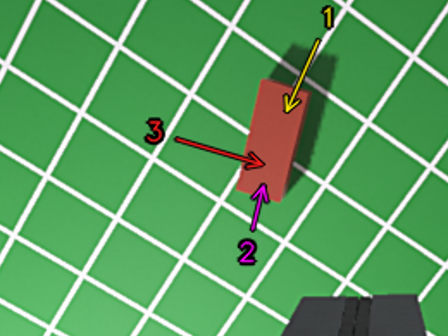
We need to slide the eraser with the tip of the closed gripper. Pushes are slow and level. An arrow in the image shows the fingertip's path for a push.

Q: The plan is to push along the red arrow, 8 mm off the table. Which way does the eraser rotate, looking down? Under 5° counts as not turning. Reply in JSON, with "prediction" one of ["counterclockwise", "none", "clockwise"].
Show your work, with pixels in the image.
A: The push goes from (176, 139) to (261, 164).
In the image, it goes mostly right.
The center of mass is at (273, 140).
The push's line passes below the center of mass.
Pushing right, below the center of mass, turns it counterclockwise.
Answer: {"prediction": "counterclockwise"}
